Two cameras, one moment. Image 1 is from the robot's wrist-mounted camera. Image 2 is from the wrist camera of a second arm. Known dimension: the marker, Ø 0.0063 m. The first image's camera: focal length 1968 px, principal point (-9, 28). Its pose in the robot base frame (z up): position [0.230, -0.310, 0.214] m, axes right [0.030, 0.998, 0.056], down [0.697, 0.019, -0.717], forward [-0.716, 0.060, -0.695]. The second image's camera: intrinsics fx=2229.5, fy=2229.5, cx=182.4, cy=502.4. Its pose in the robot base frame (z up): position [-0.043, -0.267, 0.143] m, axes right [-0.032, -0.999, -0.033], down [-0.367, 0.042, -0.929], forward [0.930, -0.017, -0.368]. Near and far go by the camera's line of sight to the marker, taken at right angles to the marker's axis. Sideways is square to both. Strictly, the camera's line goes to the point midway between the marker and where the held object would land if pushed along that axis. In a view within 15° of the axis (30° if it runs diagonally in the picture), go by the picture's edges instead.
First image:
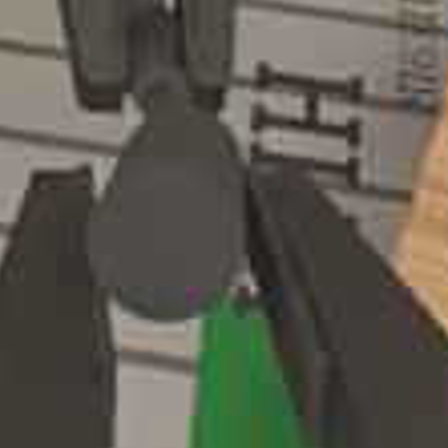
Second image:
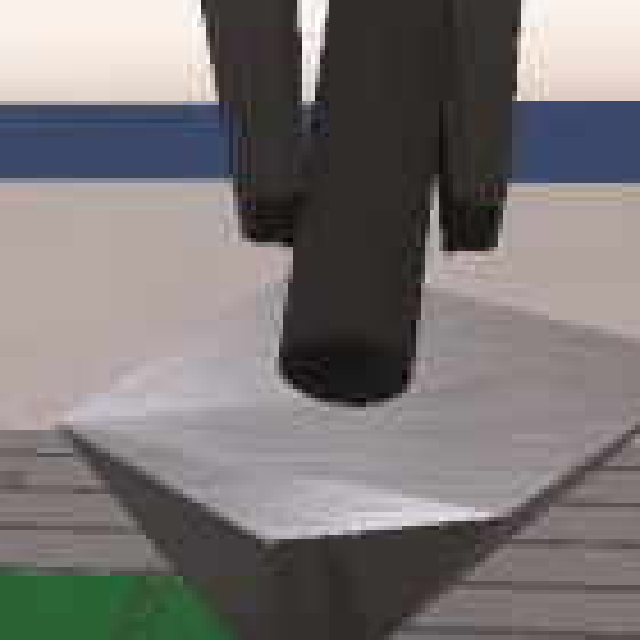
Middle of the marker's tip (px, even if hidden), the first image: (177, 128)
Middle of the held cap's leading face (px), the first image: (182, 166)
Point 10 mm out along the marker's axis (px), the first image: (194, 162)
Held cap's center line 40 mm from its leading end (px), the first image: (165, 242)
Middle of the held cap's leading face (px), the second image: (344, 373)
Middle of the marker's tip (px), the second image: (336, 553)
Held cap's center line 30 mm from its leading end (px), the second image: (382, 63)
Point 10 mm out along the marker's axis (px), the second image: (324, 448)
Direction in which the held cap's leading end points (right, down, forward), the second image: [-0.14, 0.88, -0.46]
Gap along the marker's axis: 0.016 m
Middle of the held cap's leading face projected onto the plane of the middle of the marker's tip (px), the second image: (365, 538)
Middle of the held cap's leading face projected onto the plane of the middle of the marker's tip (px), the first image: (156, 111)
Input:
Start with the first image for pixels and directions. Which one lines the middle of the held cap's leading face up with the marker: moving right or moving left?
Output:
Right
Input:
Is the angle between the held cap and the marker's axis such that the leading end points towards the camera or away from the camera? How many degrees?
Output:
Away, 15°
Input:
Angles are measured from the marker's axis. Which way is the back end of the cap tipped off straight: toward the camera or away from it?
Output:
The back end is tipped toward the camera.
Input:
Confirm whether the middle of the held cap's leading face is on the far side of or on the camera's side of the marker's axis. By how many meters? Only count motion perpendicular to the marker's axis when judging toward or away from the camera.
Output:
Camera's side, 0.002 m
